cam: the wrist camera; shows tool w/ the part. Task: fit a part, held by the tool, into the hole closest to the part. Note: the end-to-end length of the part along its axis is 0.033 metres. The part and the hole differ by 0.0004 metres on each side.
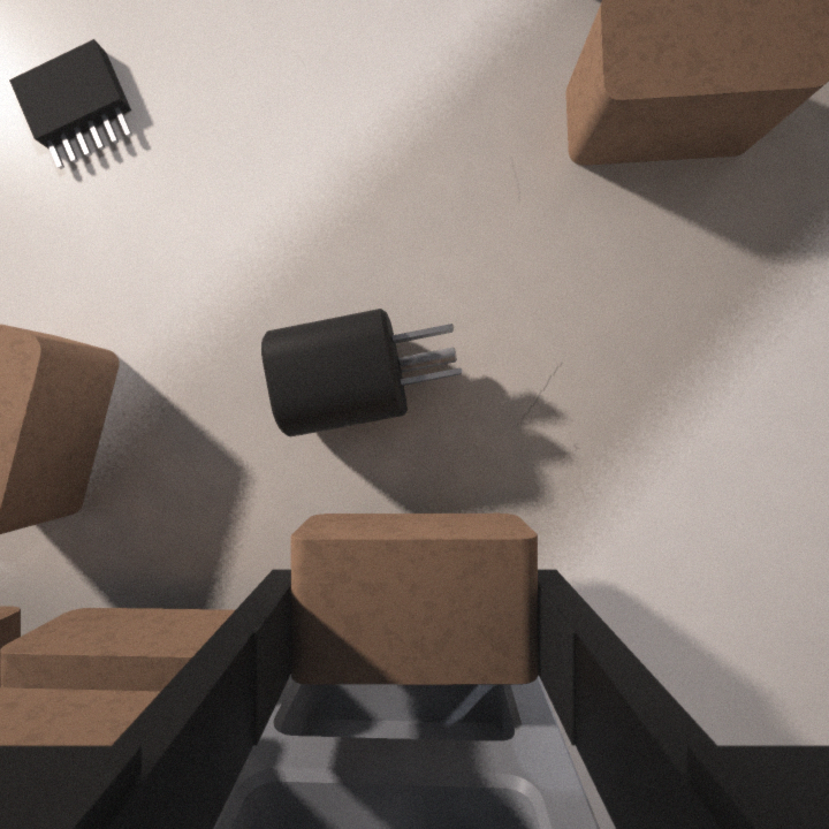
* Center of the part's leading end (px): (414, 653)
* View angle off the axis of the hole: 60 degrees
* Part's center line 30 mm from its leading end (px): (414, 535)
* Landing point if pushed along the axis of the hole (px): (414, 715)
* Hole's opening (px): (399, 697)
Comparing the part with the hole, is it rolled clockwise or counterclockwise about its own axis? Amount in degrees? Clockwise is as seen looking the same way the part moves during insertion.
Counterclockwise, 2 degrees
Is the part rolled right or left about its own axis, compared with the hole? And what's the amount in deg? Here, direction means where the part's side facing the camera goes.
Right, 2 degrees
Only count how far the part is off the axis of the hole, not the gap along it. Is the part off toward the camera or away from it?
toward
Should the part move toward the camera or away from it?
away
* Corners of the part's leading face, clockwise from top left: (313, 629), (516, 628), (542, 684), (286, 685)
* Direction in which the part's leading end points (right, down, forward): [0.00, 1.00, 0.00]
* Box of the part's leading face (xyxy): [286, 628, 542, 685]
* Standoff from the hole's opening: 15.7 mm
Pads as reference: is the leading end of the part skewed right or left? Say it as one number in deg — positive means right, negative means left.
0
